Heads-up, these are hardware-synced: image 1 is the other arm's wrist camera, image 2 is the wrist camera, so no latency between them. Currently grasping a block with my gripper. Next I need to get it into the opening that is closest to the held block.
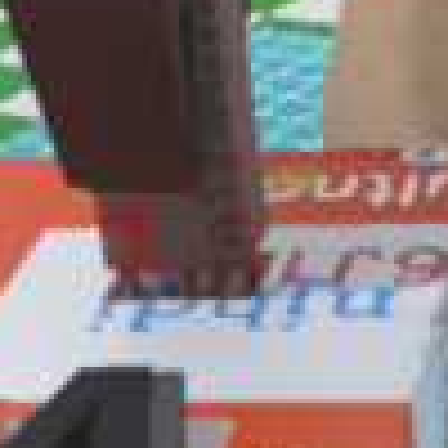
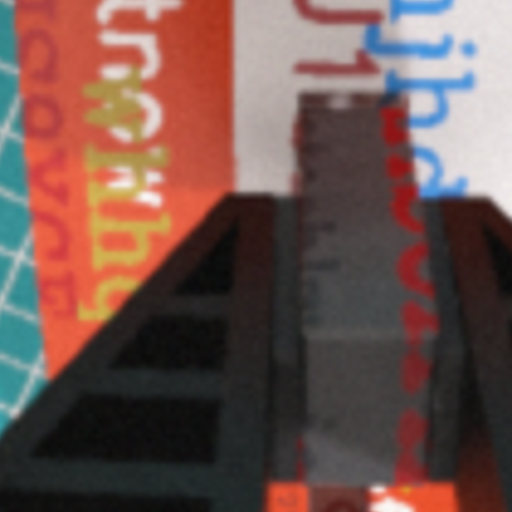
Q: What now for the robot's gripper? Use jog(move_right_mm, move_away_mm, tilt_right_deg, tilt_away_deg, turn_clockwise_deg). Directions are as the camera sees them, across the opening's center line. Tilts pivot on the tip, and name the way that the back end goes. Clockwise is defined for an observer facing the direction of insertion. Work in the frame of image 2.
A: jog(0.0, 0.3, 0, 0, 0)
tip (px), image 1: [189, 251]
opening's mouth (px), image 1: [190, 275]
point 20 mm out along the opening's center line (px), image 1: [164, 96]
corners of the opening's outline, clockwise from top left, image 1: [129, 252], [277, 250], [255, 300], [99, 301]
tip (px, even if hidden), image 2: [352, 176]
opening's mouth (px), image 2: [351, 165]
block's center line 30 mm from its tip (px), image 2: [363, 361]
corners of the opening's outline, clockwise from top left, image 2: [296, 90], [411, 92], [403, 235], [294, 234]
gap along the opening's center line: 2.9 mm
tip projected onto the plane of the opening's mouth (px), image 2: [351, 162]
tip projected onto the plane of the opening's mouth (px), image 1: [192, 275]
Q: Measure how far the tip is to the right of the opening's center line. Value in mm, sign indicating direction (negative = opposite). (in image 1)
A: 0.3
